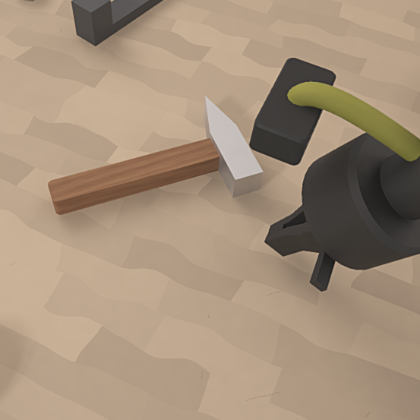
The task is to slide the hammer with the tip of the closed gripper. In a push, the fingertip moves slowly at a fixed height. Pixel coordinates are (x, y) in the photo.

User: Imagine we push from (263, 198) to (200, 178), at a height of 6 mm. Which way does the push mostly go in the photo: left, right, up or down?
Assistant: left

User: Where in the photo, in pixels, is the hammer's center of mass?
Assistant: (221, 153)

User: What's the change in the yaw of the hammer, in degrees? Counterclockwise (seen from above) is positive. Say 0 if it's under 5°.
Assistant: -31
